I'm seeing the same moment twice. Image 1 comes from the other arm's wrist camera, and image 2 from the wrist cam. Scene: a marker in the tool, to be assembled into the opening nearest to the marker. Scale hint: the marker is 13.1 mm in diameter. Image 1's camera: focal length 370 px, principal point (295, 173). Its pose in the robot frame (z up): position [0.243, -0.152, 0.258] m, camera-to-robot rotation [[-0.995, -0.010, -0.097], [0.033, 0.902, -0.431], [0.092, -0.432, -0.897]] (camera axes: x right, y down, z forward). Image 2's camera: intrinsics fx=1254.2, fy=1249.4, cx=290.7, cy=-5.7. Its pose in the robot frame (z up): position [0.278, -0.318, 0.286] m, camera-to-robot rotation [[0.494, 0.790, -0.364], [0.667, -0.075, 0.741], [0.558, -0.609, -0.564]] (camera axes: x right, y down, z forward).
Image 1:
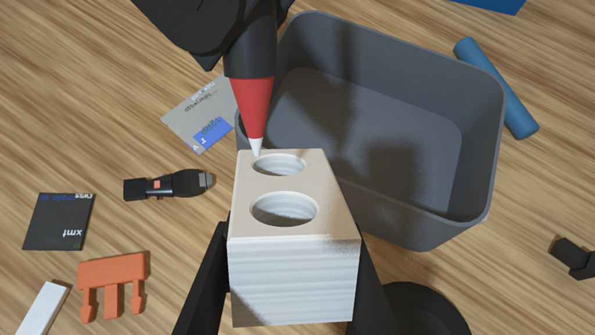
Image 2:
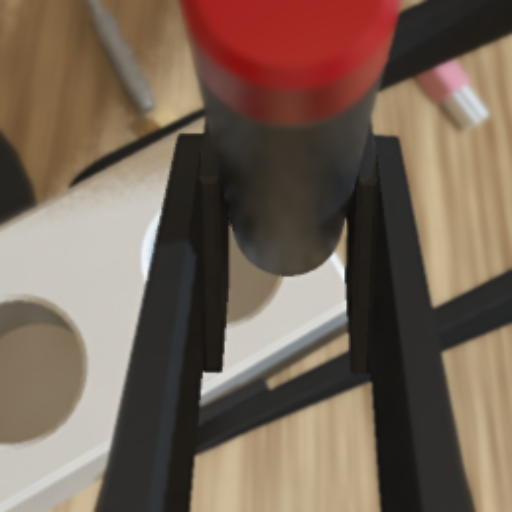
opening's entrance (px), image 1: (284, 207)
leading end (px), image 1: (256, 155)
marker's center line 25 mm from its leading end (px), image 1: (250, 56)
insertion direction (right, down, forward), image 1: [-0.02, 0.90, 0.43]
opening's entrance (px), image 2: (214, 256)
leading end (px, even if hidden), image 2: (287, 247)
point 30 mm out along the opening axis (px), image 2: (208, 205)
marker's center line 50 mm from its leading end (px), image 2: (288, 164)
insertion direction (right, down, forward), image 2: [-0.03, 0.40, 0.91]
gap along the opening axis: 20 mm
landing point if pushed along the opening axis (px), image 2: (283, 277)
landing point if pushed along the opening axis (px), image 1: (258, 221)
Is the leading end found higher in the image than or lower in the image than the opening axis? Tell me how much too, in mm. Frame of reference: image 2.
lower, 3 mm
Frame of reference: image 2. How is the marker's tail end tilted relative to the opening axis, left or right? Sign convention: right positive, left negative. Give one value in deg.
-1.5
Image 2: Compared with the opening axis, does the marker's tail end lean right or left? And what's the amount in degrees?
left, 1.5°
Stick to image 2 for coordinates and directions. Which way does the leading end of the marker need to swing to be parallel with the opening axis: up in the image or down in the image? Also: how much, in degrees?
down, 3.5°
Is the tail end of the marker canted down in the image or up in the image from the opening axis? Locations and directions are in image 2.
down
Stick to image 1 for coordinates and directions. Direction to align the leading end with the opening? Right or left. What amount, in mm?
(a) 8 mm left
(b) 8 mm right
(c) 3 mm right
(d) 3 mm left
b
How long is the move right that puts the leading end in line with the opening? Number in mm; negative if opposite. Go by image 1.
8
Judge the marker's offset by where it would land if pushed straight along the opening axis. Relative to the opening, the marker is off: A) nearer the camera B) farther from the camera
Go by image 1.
A
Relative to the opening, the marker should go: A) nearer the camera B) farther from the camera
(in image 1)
B
